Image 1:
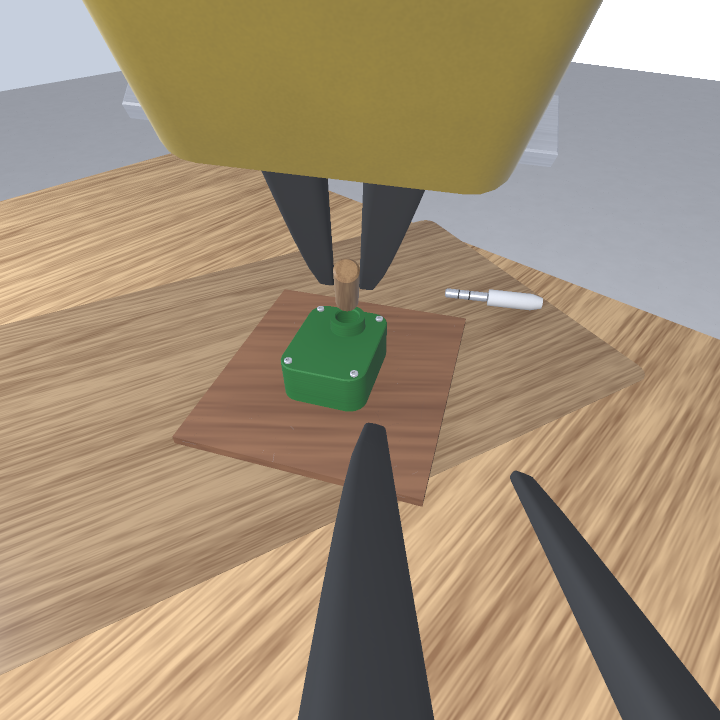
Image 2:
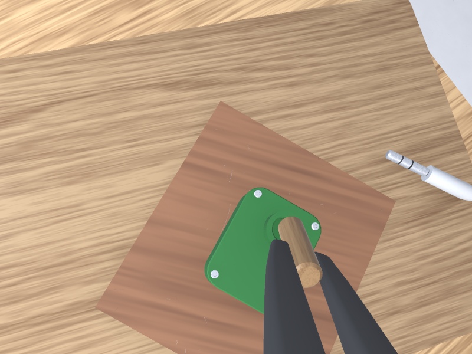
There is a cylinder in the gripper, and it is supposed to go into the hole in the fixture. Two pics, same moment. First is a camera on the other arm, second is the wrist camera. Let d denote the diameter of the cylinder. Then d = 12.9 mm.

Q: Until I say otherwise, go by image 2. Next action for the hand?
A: Swing the cylinder's back end 31 degrees toward the top of the picture and 15 degrees to the far side, pivoting on its tip. Move the cylinder 0.9 mm toward the bottom of the picture. Then guide it straight in.
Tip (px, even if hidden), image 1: x=347, y=301
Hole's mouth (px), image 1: x=347, y=315
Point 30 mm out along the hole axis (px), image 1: x=345, y=269
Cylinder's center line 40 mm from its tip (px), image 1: x=346, y=270
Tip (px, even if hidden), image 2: x=290, y=226
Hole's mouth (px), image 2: x=285, y=229
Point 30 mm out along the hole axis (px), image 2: x=303, y=225
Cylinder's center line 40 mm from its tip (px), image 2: x=306, y=275
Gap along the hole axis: 9.2 mm
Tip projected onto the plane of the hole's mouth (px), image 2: x=285, y=227
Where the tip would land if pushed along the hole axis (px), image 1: x=347, y=314
